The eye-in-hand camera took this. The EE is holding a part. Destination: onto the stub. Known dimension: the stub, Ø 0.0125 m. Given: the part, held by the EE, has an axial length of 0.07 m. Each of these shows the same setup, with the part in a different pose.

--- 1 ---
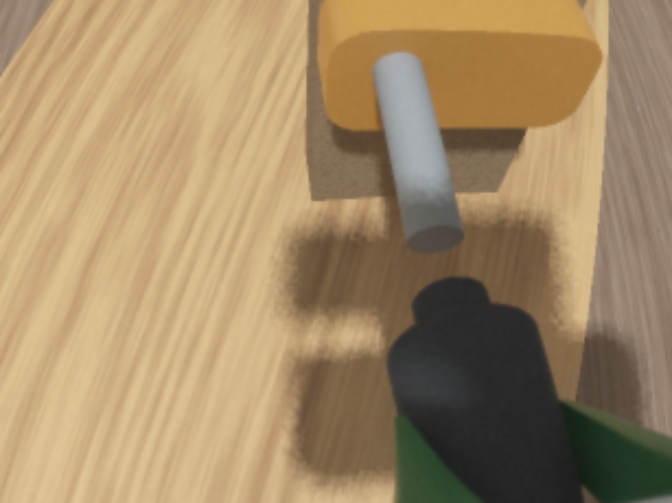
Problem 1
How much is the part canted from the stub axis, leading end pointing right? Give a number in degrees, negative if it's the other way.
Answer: -4
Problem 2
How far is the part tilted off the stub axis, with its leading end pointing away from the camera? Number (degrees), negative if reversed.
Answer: 14
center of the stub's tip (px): [435, 240]
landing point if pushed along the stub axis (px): [439, 249]
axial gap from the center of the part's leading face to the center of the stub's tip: 0.0123 m

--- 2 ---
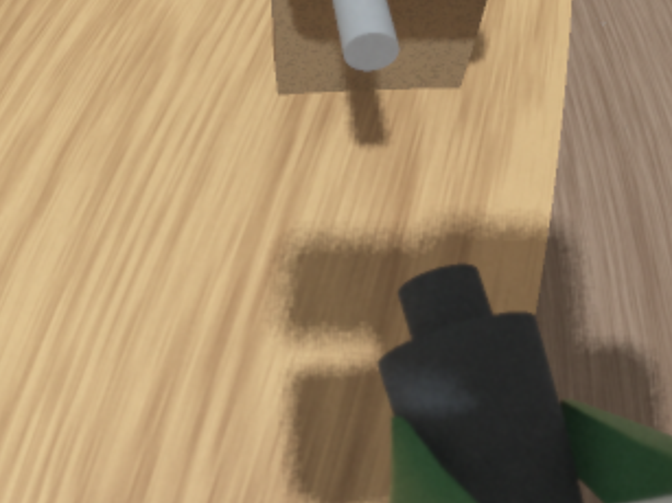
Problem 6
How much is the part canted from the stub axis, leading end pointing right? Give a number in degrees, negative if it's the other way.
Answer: -7
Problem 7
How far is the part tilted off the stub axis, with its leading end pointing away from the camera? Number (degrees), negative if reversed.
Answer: -6
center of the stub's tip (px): [371, 52]
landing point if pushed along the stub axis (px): [393, 75]
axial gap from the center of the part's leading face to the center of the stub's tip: 0.0542 m

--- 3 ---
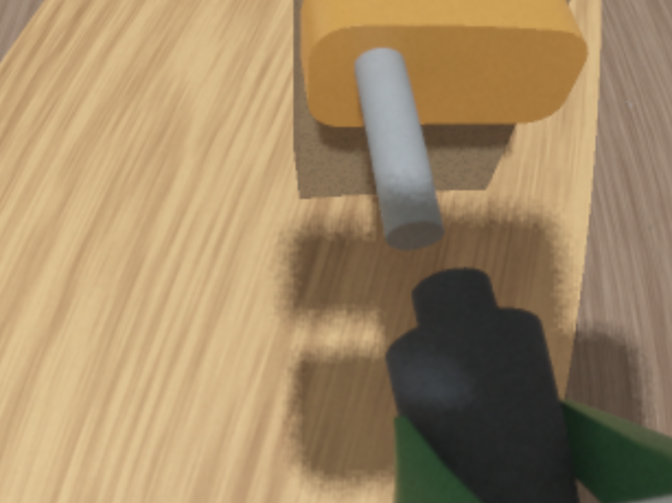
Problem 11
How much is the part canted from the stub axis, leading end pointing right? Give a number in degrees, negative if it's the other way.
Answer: -3
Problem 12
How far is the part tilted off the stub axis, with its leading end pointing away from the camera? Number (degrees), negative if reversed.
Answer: 4
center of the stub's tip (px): [415, 236]
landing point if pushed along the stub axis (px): [439, 234]
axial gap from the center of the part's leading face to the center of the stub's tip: 0.0124 m

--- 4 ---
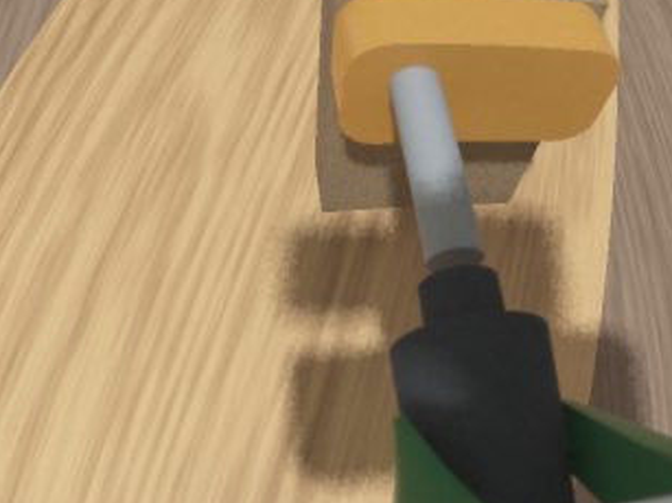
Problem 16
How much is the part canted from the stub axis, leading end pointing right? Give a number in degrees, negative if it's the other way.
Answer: 0
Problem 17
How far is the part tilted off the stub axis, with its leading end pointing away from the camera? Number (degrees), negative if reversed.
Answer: 0
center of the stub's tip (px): [455, 261]
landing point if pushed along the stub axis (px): [452, 256]
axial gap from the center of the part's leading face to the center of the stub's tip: 0.0059 m

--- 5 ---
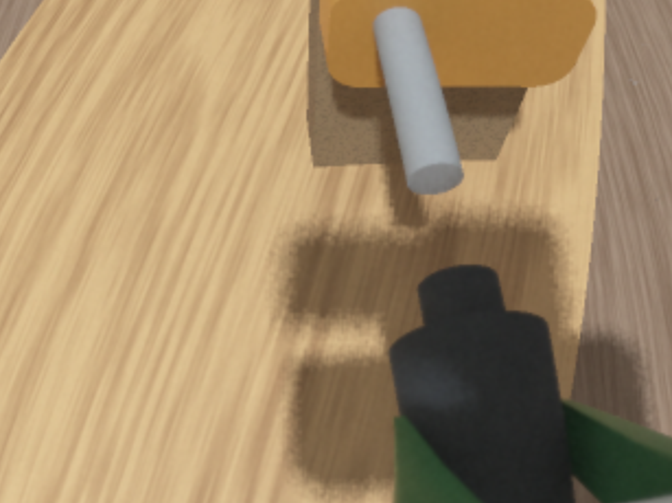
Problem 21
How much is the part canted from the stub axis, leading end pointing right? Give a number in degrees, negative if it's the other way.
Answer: 0
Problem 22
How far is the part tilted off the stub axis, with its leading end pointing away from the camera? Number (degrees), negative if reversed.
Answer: 0
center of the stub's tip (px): [435, 179]
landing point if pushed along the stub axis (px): [435, 179]
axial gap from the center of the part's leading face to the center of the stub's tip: 0.0248 m

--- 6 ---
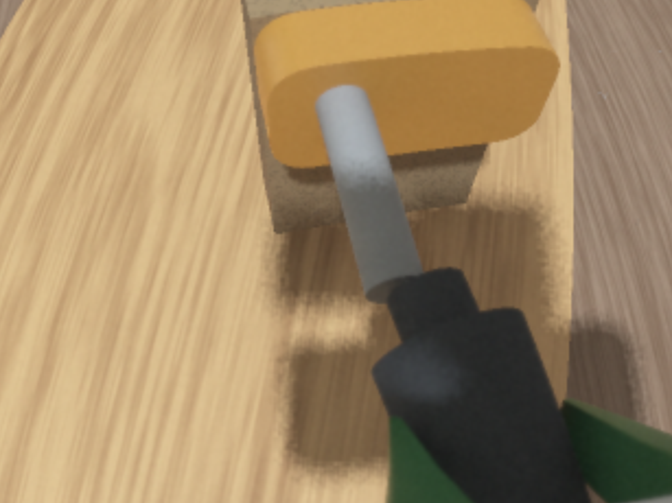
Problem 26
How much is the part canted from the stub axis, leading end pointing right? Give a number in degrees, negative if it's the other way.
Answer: -6
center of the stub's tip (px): [396, 290]
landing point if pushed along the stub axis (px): [423, 283]
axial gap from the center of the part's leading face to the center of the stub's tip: 0.0011 m

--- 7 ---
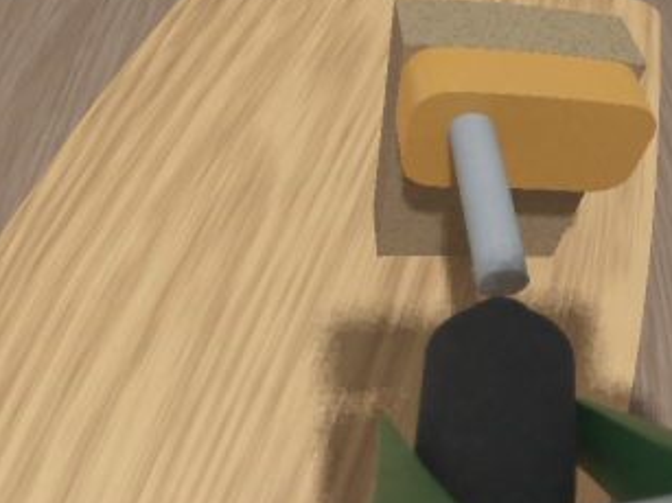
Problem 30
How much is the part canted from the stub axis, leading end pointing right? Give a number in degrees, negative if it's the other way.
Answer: 7
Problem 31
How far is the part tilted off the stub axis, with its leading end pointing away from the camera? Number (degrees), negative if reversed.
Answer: 25
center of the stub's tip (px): [503, 284]
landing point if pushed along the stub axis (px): [493, 284]
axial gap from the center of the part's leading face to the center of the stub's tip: 0.0108 m

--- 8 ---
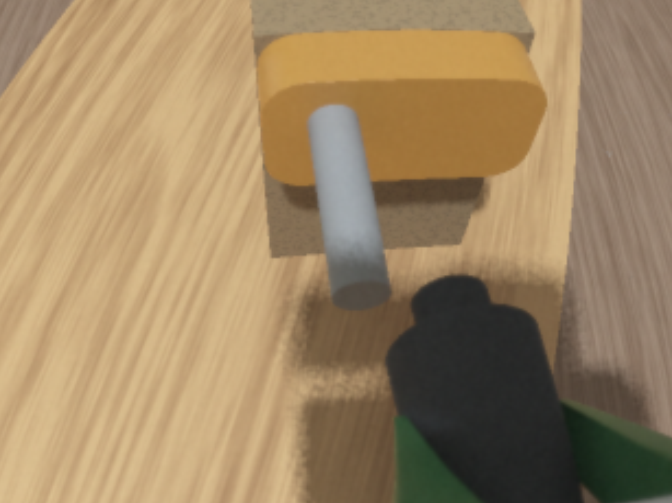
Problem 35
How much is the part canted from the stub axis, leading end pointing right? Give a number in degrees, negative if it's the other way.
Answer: -2
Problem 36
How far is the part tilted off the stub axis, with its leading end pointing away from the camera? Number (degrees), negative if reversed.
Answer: 7
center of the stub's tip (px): [361, 296]
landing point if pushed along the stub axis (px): [447, 290]
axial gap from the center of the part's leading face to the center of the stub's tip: 0.0017 m
